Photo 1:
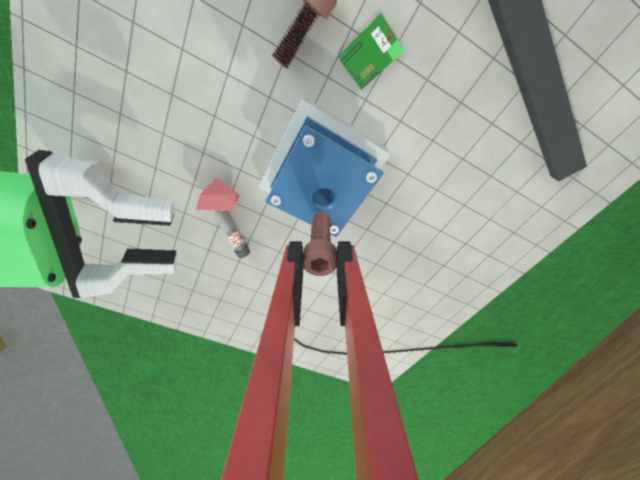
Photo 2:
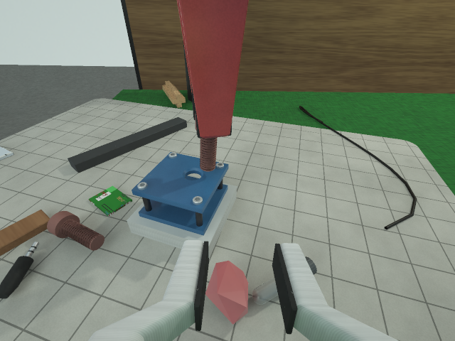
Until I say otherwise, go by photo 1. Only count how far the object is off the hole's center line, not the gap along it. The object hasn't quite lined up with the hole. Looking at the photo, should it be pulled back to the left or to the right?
It should be pulled back to the right.
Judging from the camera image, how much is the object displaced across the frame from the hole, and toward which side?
3 mm toward the left
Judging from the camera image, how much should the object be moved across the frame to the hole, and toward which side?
3 mm toward the right
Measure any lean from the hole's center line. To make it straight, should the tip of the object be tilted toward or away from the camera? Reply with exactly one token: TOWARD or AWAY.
AWAY
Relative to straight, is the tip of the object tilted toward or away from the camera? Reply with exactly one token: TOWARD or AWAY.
TOWARD
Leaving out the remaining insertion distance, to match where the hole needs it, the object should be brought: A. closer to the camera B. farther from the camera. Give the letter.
A
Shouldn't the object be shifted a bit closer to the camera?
Yes
